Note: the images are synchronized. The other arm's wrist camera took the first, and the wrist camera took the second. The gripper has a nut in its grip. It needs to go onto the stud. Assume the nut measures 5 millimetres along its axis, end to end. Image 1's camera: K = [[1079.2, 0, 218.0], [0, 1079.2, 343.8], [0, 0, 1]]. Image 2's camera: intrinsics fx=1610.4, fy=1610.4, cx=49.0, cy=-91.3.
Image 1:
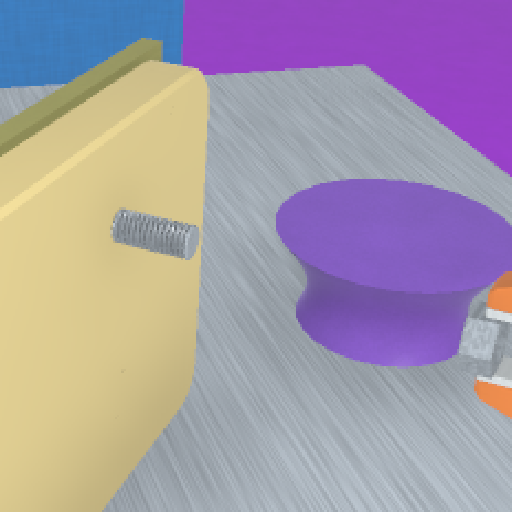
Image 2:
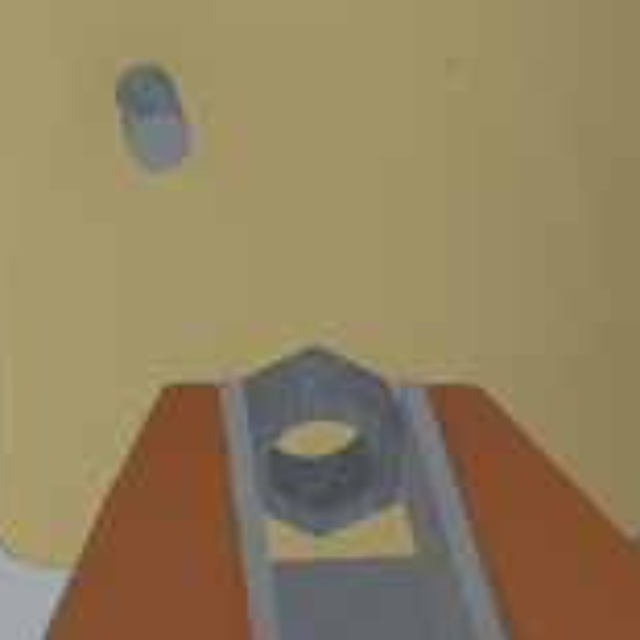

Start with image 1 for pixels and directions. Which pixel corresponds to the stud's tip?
(192, 243)

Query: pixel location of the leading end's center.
(467, 335)

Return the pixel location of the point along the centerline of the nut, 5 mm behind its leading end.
(500, 343)

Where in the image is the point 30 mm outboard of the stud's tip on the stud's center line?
(370, 286)

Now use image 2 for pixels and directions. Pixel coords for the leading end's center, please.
(311, 413)

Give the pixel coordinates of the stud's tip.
(159, 142)

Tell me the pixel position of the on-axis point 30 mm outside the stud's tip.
(205, 301)

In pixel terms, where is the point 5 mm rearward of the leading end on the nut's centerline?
(322, 465)

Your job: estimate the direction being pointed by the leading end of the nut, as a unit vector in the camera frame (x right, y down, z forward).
[0.02, -0.35, 0.94]

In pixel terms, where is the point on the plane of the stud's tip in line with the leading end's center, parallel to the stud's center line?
(209, 136)

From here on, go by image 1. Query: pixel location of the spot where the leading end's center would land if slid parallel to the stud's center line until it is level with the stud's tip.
(192, 266)

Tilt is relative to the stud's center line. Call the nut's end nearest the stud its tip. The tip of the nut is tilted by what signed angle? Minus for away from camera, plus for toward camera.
-7°

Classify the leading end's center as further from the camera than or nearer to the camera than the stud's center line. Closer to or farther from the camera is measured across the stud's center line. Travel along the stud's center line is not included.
further

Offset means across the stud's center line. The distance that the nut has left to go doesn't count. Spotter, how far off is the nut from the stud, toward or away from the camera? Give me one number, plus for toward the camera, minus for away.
-2.8 mm

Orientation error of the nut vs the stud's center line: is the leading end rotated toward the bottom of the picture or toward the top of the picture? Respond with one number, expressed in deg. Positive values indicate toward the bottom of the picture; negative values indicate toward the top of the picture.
0

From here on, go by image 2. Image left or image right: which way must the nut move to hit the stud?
Image left

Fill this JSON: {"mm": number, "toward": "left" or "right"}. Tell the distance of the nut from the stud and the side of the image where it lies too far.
{"mm": 4.5, "toward": "right"}
